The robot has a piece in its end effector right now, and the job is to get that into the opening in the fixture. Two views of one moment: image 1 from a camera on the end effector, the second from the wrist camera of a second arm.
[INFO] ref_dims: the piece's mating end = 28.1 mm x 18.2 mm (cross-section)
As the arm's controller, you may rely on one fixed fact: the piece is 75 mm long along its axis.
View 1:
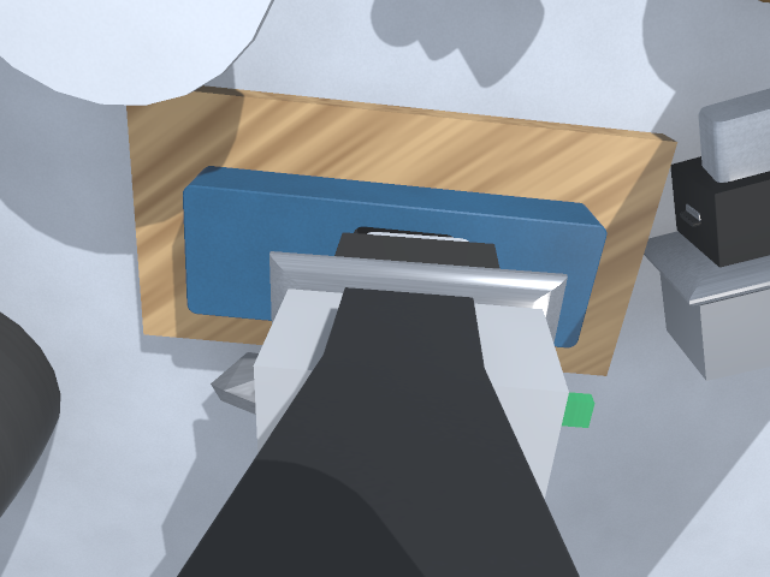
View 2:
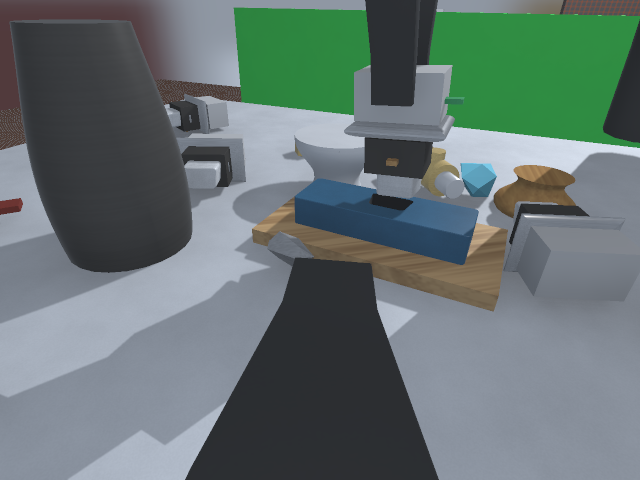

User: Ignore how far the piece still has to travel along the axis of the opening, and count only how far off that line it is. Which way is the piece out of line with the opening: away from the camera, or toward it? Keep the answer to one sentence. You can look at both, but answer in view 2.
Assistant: It is out of line away from the camera.

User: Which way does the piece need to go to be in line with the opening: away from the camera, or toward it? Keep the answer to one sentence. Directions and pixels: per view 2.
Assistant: It needs to go toward the camera.

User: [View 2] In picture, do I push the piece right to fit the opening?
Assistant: No

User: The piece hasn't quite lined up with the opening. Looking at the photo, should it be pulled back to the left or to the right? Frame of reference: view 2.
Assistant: It should be pulled back to the left.

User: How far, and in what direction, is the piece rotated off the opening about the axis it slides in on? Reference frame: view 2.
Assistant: 3 degrees counterclockwise

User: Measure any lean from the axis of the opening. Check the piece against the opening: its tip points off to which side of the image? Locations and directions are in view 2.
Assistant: Right

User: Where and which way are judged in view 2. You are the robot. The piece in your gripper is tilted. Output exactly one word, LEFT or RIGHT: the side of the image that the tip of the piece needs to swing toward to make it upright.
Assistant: LEFT

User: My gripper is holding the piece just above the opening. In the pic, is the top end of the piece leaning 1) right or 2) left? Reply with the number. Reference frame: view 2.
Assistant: 2
